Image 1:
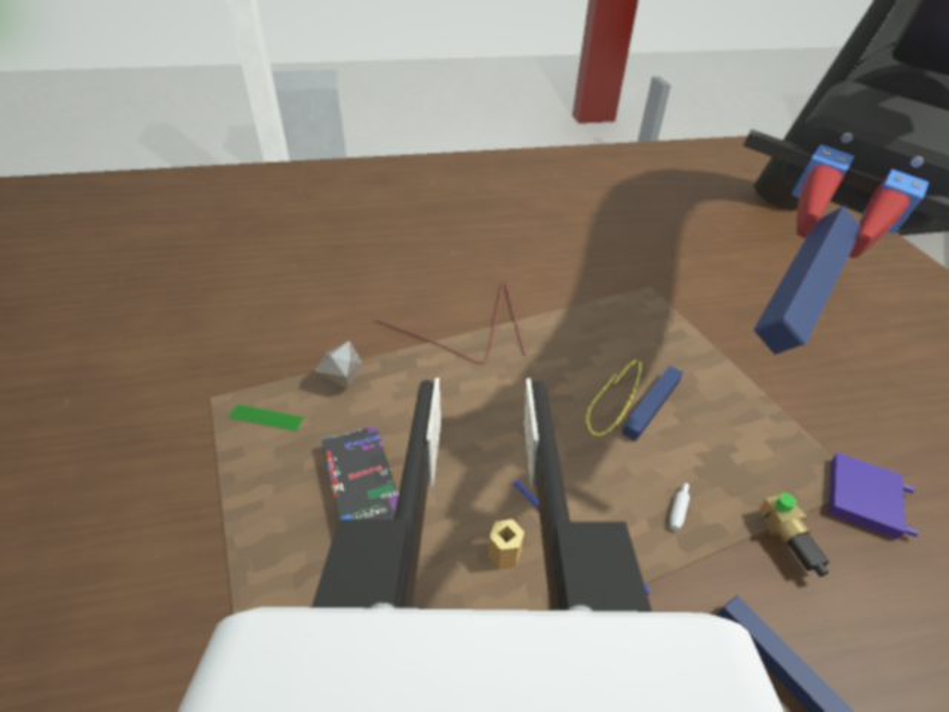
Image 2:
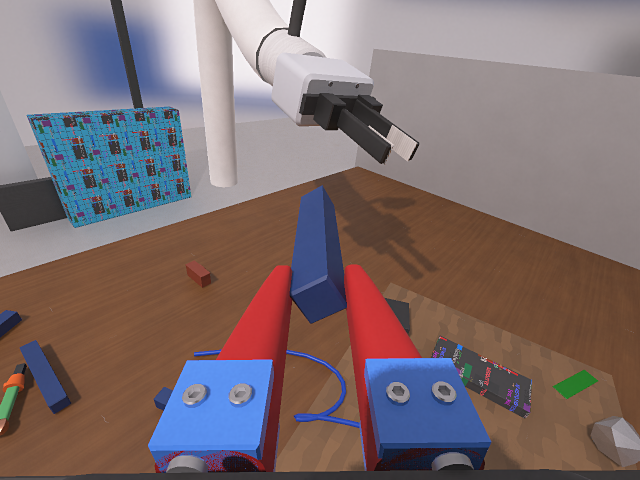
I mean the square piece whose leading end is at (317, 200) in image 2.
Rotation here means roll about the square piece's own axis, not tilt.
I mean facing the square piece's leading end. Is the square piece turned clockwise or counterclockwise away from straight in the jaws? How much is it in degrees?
clockwise, 29 deg

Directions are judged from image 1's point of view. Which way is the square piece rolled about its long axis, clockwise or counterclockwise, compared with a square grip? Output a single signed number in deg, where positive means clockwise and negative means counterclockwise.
29
